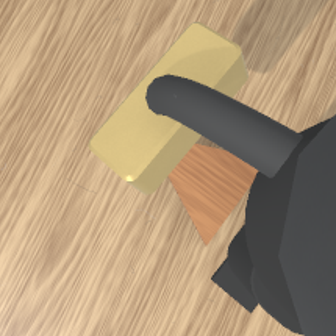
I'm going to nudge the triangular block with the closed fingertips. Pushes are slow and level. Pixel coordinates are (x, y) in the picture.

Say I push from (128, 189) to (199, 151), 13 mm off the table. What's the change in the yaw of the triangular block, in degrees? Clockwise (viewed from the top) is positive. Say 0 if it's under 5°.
40
